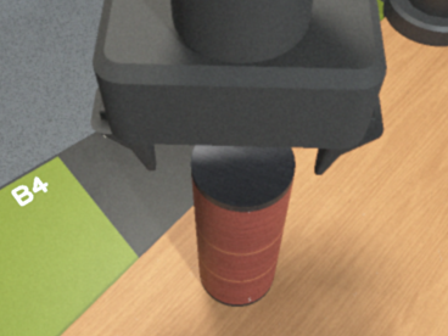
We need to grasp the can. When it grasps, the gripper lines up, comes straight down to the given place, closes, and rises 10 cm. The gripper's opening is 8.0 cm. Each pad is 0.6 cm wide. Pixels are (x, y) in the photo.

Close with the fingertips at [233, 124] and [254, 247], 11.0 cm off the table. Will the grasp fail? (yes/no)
no
